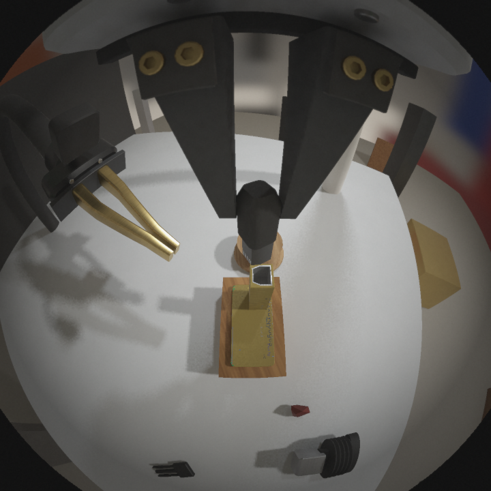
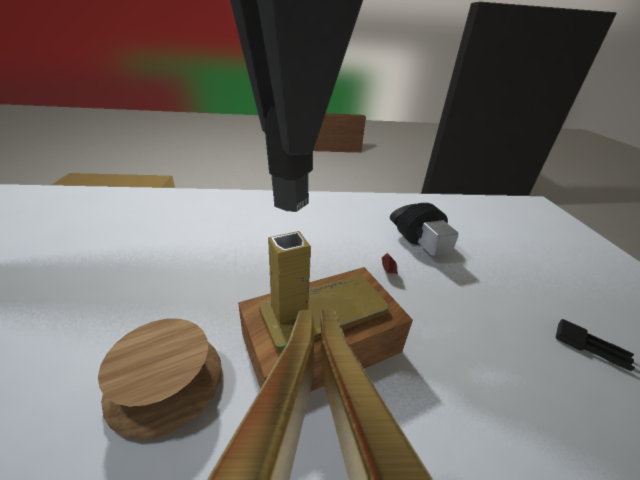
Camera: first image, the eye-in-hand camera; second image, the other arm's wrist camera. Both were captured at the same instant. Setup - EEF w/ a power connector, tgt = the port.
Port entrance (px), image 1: (261, 275)
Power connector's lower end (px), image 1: (255, 255)
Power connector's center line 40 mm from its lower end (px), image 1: (258, 200)
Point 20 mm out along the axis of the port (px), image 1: (264, 260)
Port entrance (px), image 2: (289, 241)
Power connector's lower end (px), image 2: (293, 204)
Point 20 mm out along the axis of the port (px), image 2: (289, 210)
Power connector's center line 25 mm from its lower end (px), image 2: (290, 156)
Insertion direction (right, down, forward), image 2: [-0.06, 0.83, 0.56]
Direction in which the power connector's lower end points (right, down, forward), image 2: [0.00, 0.81, 0.59]
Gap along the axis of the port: 26 mm
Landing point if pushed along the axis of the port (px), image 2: (292, 246)
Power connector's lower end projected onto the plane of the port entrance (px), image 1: (253, 275)

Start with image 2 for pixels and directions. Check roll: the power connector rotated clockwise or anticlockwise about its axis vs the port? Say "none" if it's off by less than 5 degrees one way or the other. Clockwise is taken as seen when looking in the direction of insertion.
Anticlockwise

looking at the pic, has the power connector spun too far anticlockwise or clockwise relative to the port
anticlockwise

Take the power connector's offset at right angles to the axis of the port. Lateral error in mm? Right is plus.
2 mm

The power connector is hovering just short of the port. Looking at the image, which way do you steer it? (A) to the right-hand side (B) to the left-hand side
B

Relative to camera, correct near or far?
Far

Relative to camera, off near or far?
Near

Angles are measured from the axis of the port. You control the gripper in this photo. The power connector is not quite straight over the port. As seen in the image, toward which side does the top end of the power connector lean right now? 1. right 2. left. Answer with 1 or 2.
2

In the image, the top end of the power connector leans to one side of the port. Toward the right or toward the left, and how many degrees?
Toward the left, 3°

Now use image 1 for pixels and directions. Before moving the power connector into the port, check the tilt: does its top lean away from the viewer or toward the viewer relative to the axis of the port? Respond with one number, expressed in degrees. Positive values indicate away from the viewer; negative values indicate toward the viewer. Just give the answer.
3

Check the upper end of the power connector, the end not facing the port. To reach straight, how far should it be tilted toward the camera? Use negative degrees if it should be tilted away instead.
3°
